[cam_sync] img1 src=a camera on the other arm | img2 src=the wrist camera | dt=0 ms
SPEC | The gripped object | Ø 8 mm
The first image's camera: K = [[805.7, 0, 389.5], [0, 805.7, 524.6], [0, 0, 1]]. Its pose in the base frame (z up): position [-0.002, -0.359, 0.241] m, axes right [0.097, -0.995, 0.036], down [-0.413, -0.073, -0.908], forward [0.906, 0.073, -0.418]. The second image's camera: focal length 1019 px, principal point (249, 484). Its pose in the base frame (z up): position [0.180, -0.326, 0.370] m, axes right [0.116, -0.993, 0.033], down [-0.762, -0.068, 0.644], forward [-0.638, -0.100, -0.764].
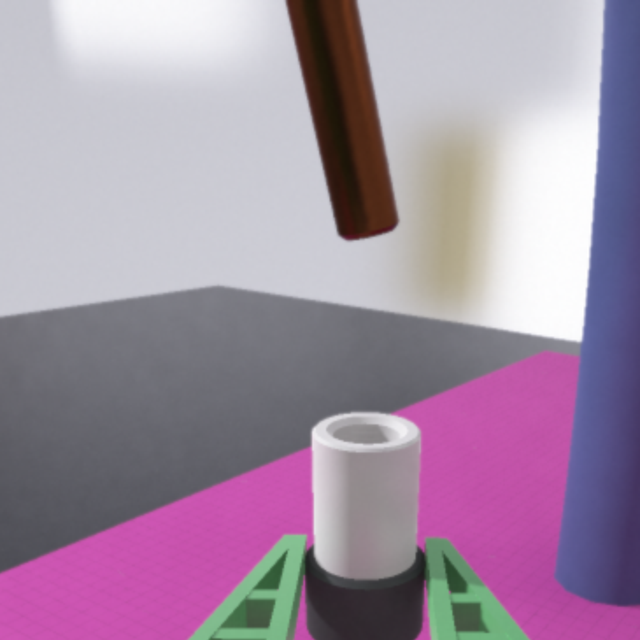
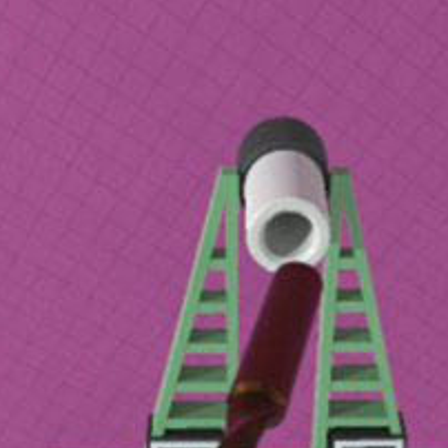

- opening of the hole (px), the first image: (366, 429)
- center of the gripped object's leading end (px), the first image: (370, 234)
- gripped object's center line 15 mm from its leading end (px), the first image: (342, 103)
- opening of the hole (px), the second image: (289, 237)
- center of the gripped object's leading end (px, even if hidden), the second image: (298, 281)
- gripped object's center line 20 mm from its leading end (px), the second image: (273, 355)
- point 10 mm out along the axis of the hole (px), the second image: (292, 267)
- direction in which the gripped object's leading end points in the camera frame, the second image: [0.21, -0.66, 0.73]
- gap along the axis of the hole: 24.0 mm
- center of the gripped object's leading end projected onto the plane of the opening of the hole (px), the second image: (290, 207)
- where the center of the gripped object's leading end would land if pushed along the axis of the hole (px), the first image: (367, 415)

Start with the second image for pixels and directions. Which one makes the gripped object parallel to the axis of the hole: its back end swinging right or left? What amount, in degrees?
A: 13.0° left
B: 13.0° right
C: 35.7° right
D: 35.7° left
B

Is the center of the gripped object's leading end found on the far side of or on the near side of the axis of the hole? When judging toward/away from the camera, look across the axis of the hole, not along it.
near side

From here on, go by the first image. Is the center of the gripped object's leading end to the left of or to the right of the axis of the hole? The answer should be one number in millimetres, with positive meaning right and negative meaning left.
0.1

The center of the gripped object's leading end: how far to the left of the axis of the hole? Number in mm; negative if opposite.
-0.1
